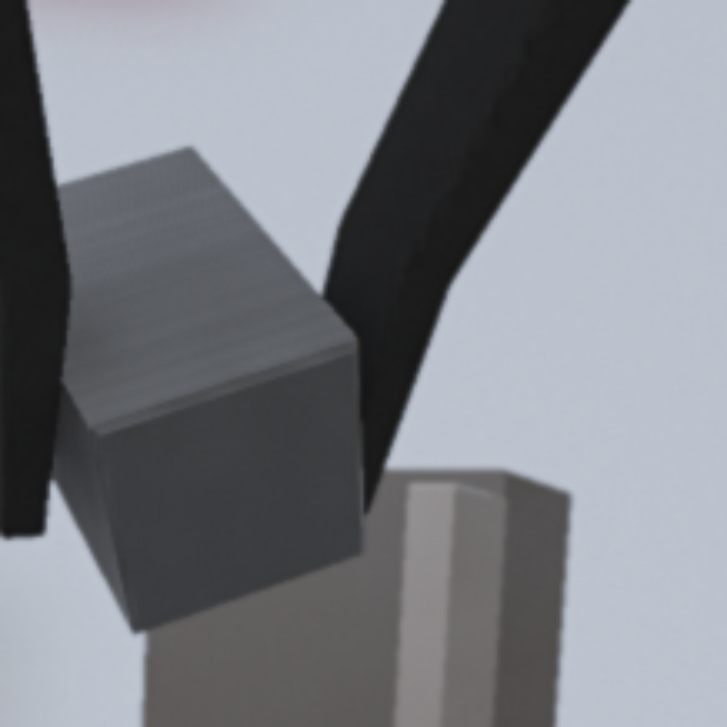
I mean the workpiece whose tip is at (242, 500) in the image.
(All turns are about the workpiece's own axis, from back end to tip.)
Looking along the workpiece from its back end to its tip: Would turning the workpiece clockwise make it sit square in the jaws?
no
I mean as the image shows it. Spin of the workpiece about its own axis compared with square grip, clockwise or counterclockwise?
counterclockwise
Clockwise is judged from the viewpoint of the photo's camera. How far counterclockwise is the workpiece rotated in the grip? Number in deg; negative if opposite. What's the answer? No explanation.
17
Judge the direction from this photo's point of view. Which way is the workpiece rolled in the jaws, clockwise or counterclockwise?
counterclockwise
